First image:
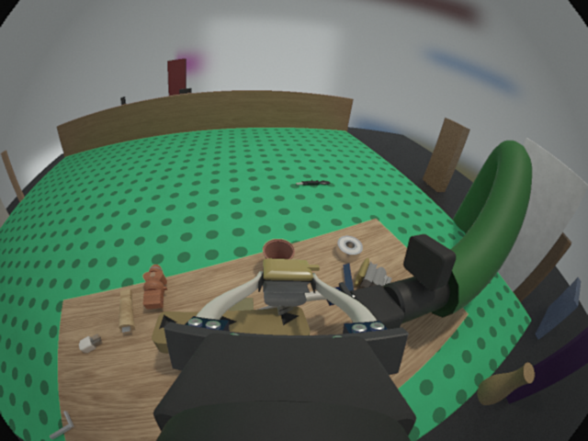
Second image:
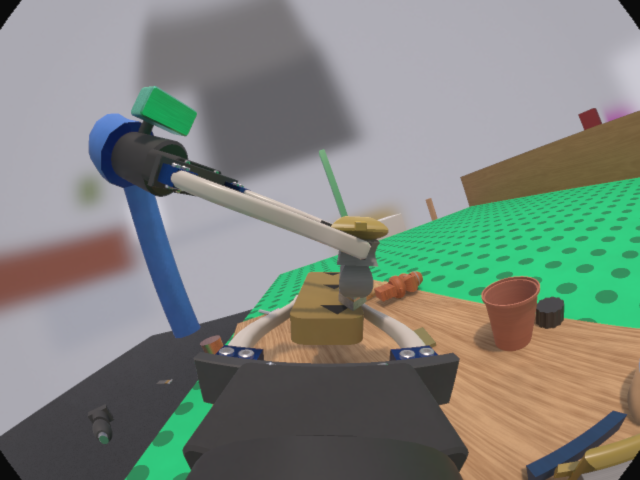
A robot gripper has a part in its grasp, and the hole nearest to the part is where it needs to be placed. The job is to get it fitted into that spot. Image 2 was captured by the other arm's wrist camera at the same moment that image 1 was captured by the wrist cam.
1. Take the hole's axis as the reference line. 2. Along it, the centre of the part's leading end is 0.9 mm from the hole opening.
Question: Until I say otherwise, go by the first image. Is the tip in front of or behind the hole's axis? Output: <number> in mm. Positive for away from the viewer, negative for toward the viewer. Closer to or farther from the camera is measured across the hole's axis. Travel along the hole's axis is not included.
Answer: 8.9
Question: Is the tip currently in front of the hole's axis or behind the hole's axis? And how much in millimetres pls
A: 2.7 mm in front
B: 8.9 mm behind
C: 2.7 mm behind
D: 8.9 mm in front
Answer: B
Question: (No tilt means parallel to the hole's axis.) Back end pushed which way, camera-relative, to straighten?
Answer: Toward the camera.
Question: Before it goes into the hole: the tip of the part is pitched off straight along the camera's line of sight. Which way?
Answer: Toward the lens
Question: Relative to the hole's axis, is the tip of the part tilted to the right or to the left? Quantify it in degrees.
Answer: left, 4°
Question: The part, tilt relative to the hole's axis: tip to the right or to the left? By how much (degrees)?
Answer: left, 4°
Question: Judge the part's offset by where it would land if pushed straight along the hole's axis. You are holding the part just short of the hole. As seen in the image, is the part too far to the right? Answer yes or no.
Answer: No
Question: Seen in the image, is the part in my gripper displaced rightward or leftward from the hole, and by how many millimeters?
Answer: Leftward, 4.4 mm
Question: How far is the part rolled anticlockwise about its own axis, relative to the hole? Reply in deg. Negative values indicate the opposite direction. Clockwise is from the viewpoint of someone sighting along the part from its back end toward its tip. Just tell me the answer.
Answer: -4
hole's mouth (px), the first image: [287, 317]
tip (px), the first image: [282, 309]
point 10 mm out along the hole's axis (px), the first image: [287, 309]
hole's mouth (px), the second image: [336, 308]
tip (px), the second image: [352, 304]
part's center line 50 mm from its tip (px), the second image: [357, 220]
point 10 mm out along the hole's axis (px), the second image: [336, 291]
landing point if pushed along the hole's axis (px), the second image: [352, 306]
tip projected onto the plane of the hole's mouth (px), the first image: [282, 310]
